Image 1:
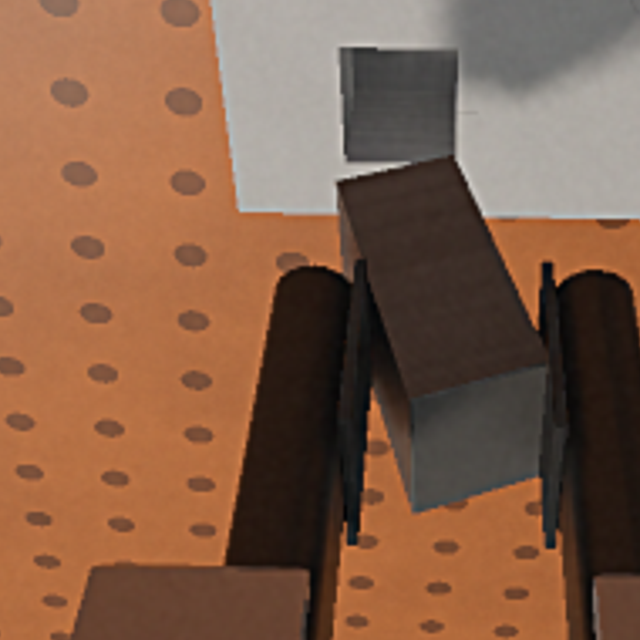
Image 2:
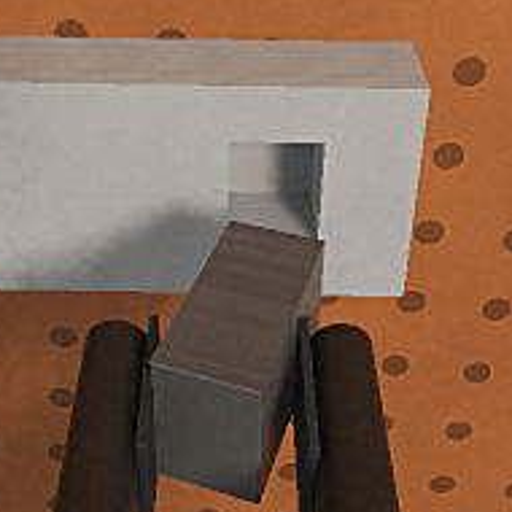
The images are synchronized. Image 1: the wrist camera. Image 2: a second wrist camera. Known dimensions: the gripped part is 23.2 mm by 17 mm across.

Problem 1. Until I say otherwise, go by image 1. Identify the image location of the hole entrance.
[399, 108]

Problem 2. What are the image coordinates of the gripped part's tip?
[396, 224]

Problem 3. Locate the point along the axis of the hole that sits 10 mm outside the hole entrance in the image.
[396, 151]

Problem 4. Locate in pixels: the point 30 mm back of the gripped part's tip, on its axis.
[463, 398]

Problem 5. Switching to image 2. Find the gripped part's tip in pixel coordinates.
[275, 281]

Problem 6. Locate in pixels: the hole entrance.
[274, 195]

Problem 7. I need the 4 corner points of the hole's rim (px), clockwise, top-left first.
[229, 141], [325, 143], [317, 245], [227, 243]

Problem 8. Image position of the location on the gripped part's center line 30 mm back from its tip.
[219, 404]

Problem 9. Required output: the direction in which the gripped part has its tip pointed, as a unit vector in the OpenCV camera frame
[0.34, -0.44, 0.83]

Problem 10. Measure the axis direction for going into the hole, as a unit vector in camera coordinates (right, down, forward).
[0.02, -0.46, 0.89]

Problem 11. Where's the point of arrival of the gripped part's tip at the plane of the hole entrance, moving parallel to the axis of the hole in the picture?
[270, 198]

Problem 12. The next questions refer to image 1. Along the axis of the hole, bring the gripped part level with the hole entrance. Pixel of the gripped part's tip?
[404, 104]

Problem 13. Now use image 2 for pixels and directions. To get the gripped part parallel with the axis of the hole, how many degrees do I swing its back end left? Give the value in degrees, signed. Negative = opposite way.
-19

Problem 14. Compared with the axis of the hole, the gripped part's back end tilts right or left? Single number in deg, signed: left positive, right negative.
19

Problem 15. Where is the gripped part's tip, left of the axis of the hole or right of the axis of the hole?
left

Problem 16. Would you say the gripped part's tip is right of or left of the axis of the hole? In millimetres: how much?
left, 0.9 mm
